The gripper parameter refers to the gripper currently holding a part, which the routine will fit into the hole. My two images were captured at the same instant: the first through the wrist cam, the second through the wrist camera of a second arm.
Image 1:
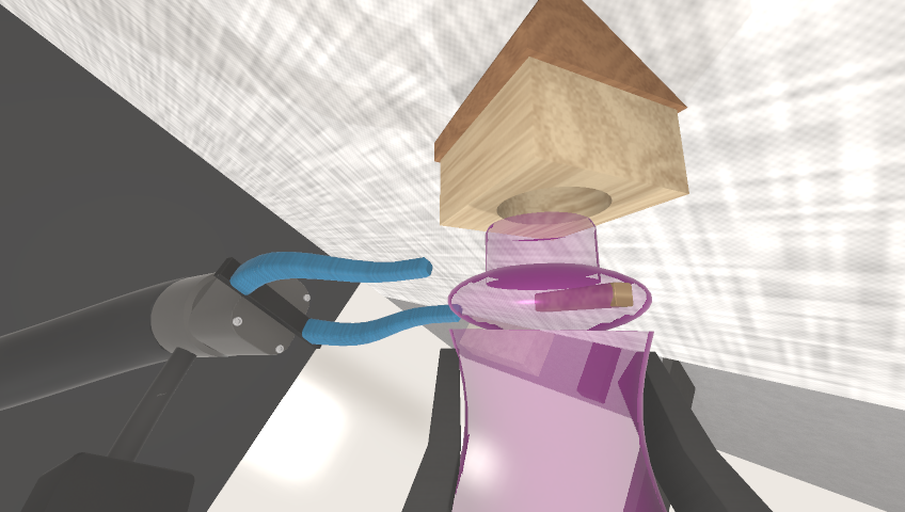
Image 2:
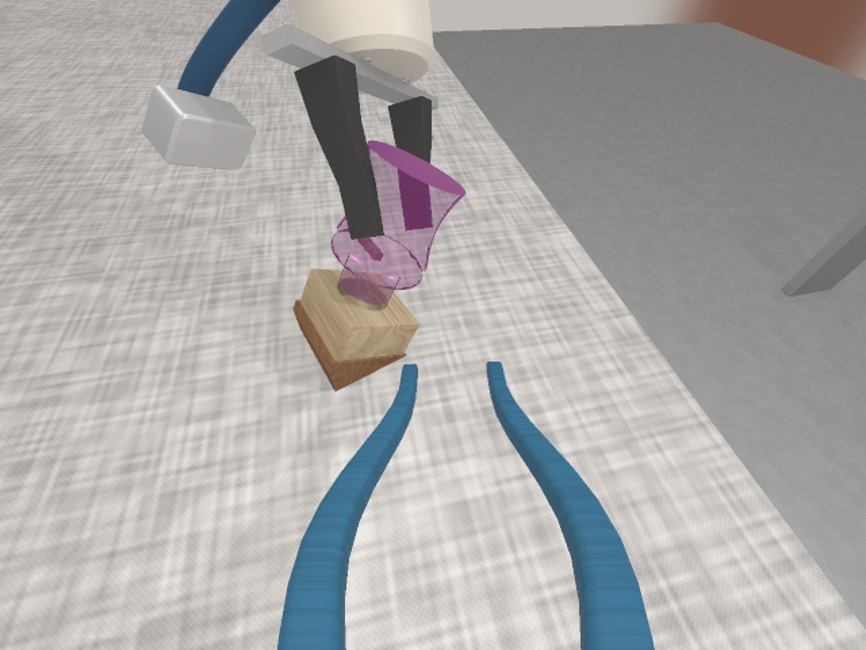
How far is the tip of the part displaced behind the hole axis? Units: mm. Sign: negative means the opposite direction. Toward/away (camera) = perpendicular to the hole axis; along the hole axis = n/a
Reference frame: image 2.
-4.0

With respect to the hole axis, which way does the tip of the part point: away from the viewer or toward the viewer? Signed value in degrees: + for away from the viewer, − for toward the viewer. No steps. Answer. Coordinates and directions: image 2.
0
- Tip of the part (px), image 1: (538, 228)
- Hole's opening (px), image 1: (551, 208)
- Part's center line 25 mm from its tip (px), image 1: (542, 315)
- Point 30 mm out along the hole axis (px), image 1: (557, 312)
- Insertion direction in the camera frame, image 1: [0.01, -0.98, 0.21]
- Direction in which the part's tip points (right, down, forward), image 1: [0.01, -0.98, 0.21]
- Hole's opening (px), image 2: (363, 293)
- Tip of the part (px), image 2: (364, 288)
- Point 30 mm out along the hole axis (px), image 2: (382, 250)
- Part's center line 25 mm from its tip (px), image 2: (381, 251)
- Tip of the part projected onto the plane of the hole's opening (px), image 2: (361, 296)
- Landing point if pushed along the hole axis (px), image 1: (537, 210)

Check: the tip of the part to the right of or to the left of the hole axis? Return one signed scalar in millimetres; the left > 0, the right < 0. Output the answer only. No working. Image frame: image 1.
4.0

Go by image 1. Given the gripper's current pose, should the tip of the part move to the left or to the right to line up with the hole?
Right
